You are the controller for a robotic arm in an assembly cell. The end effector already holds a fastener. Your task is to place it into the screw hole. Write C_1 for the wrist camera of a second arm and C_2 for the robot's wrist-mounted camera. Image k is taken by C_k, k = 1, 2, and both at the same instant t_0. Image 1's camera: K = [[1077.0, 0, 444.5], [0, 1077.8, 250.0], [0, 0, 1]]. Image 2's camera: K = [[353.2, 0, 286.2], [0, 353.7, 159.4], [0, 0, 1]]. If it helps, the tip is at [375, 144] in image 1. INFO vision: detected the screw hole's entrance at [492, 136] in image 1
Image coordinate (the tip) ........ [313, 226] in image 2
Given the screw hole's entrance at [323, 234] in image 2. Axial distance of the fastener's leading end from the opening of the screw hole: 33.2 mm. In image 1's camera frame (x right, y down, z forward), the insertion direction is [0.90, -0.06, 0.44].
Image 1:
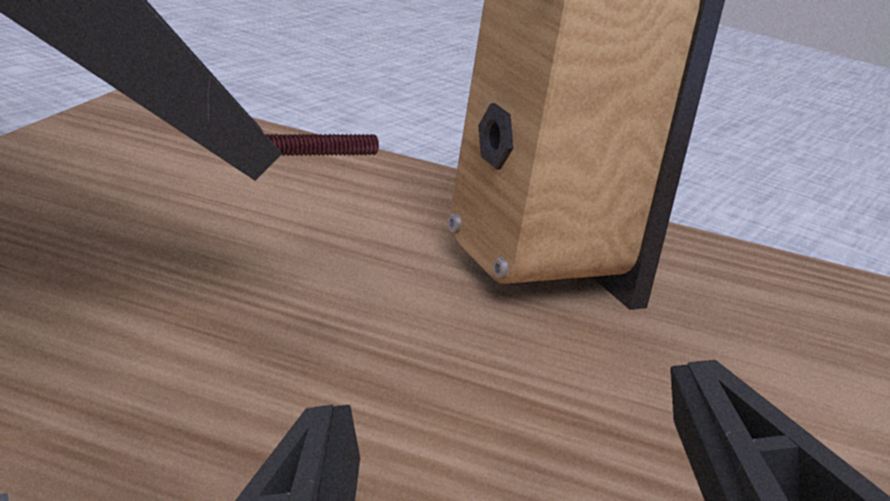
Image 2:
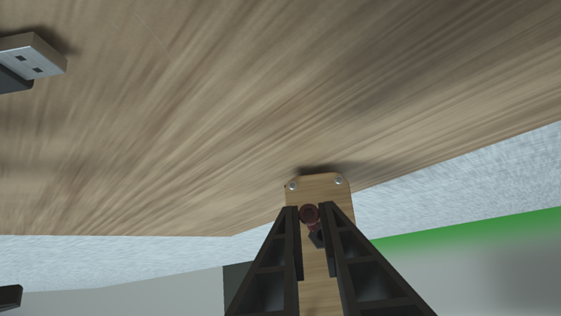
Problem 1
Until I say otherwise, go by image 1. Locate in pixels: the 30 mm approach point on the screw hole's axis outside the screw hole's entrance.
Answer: [379, 137]
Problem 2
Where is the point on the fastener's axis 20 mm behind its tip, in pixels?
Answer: [292, 144]
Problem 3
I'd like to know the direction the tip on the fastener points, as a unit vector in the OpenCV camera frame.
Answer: [0.88, -0.05, 0.48]
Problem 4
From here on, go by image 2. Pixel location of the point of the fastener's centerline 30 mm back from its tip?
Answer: [309, 215]
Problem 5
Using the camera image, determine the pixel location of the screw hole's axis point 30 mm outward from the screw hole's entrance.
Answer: [323, 225]
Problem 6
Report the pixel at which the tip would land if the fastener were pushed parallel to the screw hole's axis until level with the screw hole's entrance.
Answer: [313, 236]
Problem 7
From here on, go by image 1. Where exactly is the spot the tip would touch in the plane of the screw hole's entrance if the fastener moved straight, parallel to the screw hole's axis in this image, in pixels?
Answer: [501, 142]
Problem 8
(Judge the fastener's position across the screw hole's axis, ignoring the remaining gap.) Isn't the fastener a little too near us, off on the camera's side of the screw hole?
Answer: Yes
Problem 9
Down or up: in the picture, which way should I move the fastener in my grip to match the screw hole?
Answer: up
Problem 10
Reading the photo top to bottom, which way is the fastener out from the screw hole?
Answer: Toward the bottom
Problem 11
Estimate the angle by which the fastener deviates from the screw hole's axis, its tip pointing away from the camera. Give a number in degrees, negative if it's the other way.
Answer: +2
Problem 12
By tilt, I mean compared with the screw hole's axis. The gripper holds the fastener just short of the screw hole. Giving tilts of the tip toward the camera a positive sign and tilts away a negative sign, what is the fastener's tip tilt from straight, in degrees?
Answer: -2°
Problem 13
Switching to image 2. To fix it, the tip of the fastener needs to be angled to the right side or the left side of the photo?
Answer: It needs to be angled to the left side.
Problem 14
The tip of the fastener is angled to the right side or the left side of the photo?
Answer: It is angled to the right side.
